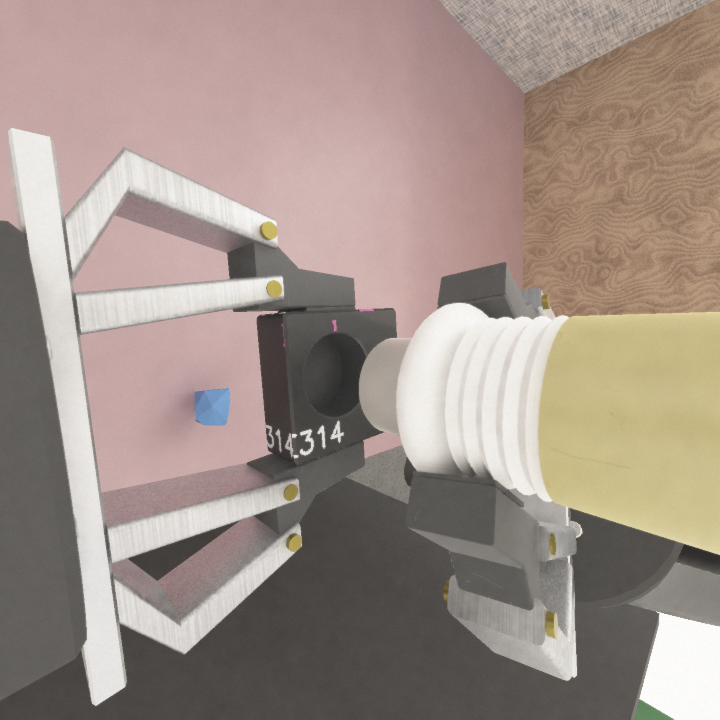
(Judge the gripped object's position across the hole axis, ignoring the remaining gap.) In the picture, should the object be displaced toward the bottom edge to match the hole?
No

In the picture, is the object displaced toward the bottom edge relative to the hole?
Yes

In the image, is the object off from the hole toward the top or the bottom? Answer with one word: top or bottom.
bottom

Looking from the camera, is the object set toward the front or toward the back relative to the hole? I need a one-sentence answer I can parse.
It is set toward the back.
